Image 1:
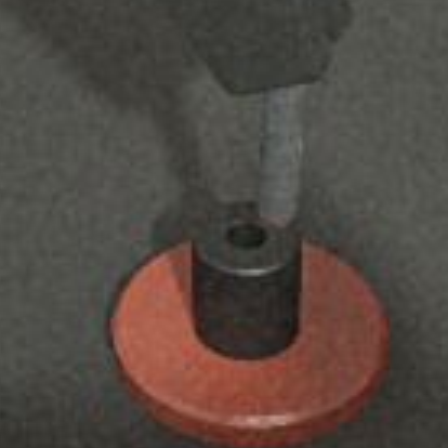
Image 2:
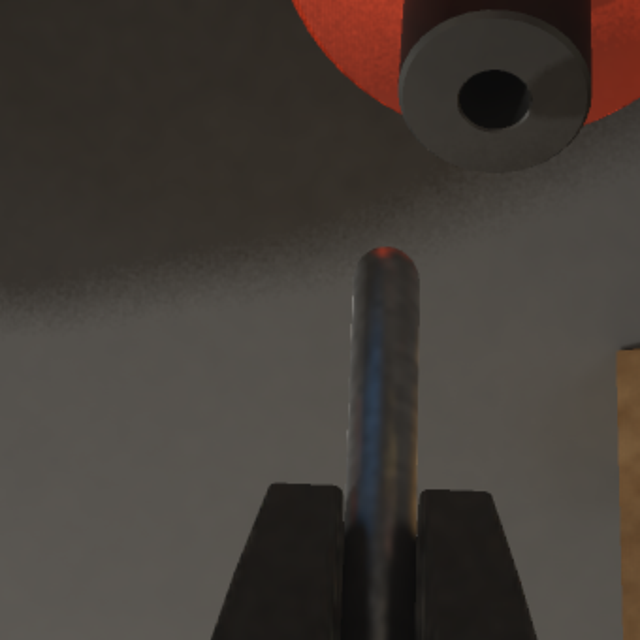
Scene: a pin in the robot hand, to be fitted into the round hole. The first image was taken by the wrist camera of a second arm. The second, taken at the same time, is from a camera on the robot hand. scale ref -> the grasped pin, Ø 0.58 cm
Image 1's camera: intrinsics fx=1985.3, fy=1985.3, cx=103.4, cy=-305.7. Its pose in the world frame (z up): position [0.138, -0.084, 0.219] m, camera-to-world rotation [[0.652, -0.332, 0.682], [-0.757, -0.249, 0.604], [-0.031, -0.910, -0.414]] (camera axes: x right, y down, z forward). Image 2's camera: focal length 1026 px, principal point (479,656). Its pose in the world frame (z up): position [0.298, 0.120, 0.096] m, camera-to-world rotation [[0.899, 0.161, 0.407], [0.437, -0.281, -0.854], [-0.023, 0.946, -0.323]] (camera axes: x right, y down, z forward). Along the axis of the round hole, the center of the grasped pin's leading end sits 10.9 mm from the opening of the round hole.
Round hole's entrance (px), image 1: (246,234)
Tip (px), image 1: (275,221)
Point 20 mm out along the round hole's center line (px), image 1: (246,124)
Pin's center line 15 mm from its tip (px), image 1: (281,133)
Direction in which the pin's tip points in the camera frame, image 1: [-0.02, 0.92, 0.40]
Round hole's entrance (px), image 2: (494,102)
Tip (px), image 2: (387,254)
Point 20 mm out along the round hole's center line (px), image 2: (490,297)
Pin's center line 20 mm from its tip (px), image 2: (382,461)
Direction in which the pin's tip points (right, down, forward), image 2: [0.00, -0.96, 0.28]
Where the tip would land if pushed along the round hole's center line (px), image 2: (393,156)
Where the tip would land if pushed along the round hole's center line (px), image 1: (275,281)
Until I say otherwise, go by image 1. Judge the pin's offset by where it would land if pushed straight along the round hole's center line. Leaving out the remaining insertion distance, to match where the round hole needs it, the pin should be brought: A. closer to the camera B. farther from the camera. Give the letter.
B
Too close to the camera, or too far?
Too close.
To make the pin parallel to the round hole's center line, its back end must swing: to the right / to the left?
Left
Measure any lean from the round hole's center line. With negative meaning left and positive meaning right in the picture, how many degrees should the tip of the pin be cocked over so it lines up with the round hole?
3°
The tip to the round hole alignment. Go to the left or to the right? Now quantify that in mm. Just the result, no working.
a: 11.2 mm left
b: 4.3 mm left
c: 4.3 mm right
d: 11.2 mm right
b
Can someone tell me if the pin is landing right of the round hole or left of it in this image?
It's landing right of it.
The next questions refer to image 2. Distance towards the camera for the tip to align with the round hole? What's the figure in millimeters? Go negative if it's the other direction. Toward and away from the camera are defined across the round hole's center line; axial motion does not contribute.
+6.7
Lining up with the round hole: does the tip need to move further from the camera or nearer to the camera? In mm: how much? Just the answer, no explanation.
6.7 mm nearer
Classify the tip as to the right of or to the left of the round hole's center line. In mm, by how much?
8.7 mm left
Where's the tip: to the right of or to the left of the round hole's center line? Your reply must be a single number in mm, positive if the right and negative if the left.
-8.7
